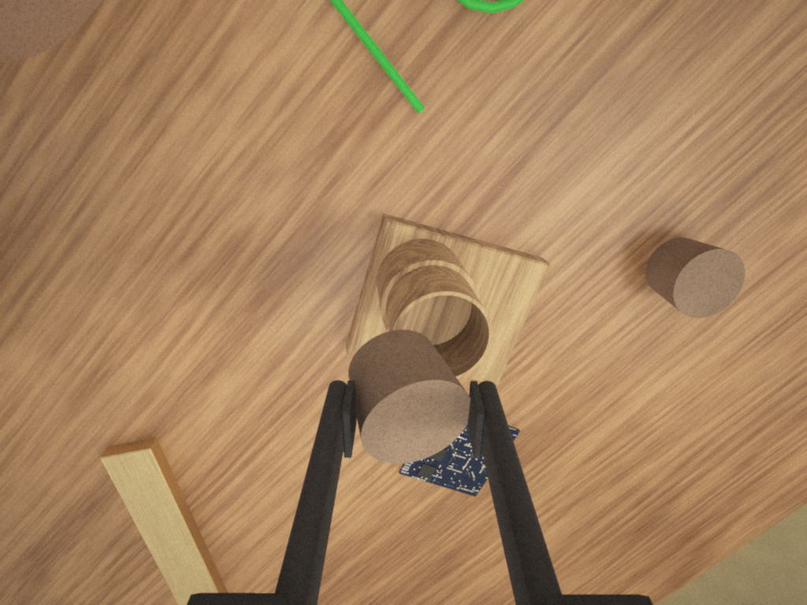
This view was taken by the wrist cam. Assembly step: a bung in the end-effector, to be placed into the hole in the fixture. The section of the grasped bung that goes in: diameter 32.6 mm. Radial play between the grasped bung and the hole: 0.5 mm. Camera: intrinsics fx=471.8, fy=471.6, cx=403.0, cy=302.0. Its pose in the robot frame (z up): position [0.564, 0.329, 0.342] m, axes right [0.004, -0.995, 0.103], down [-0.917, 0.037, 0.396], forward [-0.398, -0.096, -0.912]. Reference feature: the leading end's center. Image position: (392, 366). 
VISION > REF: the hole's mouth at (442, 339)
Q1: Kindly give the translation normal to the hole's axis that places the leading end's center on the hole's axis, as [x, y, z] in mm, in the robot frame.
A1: [5.3, -18.3, 0.0]

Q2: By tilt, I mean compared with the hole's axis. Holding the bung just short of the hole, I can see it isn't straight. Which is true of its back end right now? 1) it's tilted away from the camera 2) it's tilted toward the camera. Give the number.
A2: 1

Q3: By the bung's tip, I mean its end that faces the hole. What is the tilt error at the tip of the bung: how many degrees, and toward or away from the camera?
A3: 14° toward the camera

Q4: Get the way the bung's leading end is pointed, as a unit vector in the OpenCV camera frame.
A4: [-0.30, -0.55, 0.78]

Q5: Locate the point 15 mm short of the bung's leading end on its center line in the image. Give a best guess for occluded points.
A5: (406, 397)

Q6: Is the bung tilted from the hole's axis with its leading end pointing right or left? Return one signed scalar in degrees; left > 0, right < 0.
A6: 9

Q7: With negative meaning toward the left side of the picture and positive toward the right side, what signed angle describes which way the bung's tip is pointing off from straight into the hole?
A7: -9°

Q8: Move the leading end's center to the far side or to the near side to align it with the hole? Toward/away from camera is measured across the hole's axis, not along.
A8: near side

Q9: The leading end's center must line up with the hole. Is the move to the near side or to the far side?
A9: near side

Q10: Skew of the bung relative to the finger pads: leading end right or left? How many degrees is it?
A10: 18 deg left

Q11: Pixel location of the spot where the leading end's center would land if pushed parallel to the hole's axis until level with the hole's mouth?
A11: (390, 354)

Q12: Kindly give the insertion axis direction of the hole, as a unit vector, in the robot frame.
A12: [0.00, 0.00, -1.00]

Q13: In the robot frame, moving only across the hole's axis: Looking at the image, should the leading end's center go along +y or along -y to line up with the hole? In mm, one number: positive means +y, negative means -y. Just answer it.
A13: -18.3

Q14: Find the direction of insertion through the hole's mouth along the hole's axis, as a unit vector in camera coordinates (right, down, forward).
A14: [-0.10, -0.40, 0.91]

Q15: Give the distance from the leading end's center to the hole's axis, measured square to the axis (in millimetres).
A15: 19.0

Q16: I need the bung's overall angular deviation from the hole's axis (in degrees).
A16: 16
